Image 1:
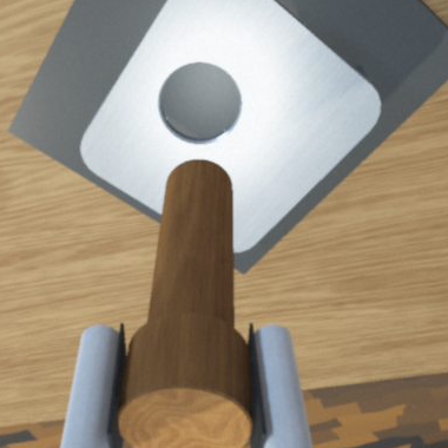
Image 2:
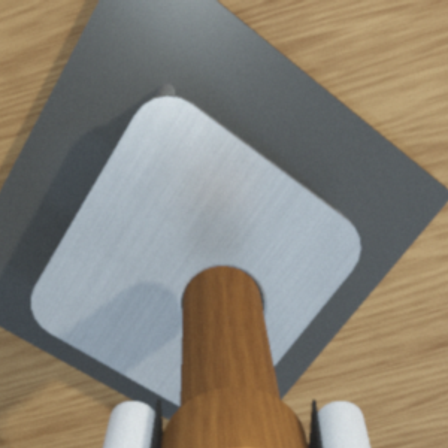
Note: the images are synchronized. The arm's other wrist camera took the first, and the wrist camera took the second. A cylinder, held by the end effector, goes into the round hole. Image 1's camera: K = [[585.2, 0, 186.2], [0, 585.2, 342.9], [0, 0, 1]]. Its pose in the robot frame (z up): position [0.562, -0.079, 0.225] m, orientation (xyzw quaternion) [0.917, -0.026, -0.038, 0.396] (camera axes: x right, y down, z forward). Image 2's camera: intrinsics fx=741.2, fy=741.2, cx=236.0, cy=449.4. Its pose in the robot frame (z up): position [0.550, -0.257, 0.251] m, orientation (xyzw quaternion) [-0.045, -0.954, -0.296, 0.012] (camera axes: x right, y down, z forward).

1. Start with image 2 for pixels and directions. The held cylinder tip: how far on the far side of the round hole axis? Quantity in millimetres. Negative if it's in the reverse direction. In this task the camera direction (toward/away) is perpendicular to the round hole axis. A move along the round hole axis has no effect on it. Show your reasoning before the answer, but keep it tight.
Image 2: tip at (222, 303), round hole at (222, 307)
Image 1: tip at (199, 189), round hole at (199, 105)
Let g be the gap along the axis, d the offset away from image 2's camera, and s the offset to the right in image 2
s ≈ -0.1 mm
In image 2 it looks -1.0 mm out along the axis: 0.4 g + 0.92 d = -1.0
In image 1 it looks 23.8 mm out along the axis: 0.42 g - 0.9 d + 0.11 s = 23.8
Solving: g = 28.1 mm, d = -13.3 mm
Answer: -13.3
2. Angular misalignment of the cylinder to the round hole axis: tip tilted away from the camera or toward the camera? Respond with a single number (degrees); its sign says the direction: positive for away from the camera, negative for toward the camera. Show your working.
If it were straight, the cylinder would be seen about 23° from end-on
It's seen about 23° from end-on
Its rear end leans 23 - 23 = 0°
Answer: 0
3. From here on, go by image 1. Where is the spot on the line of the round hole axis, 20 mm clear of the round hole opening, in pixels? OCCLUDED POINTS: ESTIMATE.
(197, 135)
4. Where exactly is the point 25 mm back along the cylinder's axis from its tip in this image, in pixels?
(196, 238)
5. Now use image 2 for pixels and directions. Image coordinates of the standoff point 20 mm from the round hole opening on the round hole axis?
(224, 335)
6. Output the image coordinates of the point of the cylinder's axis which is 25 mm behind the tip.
(225, 345)
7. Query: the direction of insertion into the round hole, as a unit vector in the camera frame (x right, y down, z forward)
[-0.05, -0.56, 0.82]
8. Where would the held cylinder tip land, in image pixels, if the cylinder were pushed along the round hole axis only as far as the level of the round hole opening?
(218, 265)
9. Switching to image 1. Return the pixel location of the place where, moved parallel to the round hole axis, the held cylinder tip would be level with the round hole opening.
(201, 144)
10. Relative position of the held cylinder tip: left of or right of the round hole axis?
right
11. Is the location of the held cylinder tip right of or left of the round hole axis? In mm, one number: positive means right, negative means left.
1.6
